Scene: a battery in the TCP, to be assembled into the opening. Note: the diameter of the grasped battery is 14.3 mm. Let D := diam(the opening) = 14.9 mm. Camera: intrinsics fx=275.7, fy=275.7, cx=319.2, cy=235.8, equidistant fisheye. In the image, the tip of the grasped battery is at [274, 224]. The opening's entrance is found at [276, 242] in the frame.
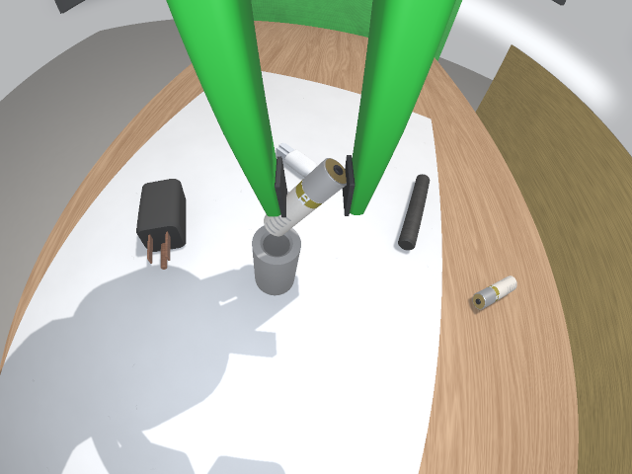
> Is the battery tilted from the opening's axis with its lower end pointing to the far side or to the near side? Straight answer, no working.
Far side
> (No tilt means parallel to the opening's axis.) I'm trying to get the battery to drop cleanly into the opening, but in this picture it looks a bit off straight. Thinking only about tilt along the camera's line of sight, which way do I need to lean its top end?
Away from the camera
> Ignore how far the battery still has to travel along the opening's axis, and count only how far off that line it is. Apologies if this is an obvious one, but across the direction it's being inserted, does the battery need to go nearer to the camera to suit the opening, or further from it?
nearer
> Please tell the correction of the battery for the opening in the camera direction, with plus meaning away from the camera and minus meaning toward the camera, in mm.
-8 mm
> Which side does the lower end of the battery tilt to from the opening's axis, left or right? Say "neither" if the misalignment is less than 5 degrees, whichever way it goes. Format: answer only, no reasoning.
Left
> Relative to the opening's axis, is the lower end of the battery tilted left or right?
Left
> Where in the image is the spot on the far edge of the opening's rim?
[277, 231]
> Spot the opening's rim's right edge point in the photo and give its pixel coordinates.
[290, 243]
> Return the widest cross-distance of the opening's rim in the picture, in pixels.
28 px
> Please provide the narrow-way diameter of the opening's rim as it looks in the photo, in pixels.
23 px
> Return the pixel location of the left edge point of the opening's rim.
[262, 241]
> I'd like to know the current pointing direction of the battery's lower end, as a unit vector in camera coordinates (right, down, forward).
[-0.63, 0.43, 0.65]
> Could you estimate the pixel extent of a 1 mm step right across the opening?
1.9
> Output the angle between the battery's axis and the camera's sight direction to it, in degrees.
44 degrees
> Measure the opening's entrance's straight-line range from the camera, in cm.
14.9 cm
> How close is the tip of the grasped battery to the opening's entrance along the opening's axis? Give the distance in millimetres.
5 mm
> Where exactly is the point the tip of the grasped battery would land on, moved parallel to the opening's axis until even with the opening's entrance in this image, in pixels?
[274, 230]
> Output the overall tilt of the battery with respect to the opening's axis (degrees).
30 degrees
